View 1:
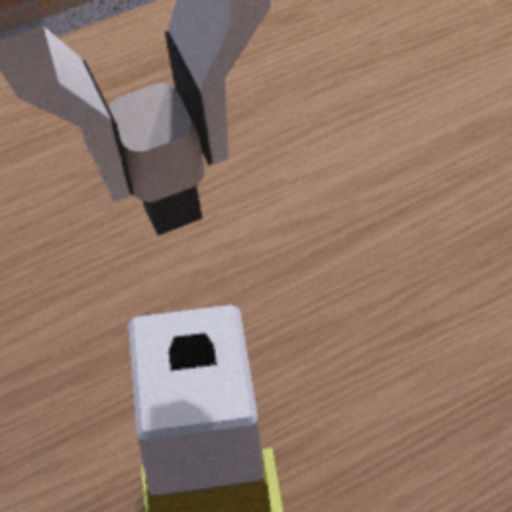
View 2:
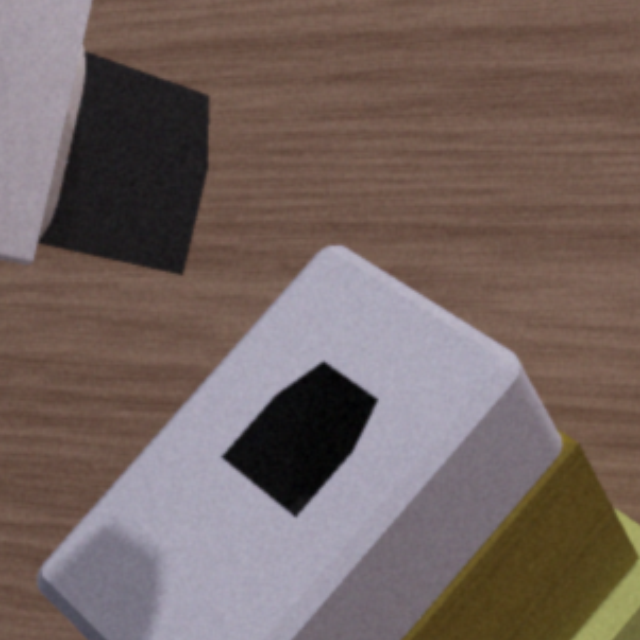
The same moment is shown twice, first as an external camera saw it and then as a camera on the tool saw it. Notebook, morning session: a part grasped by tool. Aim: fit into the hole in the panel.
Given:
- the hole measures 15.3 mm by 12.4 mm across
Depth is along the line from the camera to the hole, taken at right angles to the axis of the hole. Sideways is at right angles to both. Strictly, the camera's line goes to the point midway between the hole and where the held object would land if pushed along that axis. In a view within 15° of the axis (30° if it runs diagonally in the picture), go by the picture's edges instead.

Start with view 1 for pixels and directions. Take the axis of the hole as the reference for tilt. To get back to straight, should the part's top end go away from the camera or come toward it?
Away

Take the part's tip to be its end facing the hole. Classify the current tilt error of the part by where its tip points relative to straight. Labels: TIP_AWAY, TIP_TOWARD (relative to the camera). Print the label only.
TIP_AWAY

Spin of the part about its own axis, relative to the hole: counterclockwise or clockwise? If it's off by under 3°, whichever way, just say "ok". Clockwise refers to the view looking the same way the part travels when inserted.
counterclockwise

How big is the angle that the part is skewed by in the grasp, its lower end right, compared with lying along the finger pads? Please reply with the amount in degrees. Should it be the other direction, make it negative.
0

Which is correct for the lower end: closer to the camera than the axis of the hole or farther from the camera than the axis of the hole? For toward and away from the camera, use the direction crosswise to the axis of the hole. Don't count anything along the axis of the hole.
farther
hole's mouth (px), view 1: [191, 351]
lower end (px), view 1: [168, 204]
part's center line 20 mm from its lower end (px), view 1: [159, 159]
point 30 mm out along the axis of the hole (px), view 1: [176, 256]
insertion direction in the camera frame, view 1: [0.01, 0.75, 0.67]
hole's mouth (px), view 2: [304, 433]
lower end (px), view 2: [156, 178]
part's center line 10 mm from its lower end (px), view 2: [68, 153]
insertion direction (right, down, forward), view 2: [0.41, 0.45, 0.79]
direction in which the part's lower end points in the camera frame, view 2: [0.67, 0.09, 0.74]
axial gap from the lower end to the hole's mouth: 43 mm
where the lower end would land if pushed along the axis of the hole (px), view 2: [332, 400]
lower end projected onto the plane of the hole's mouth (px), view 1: [190, 340]
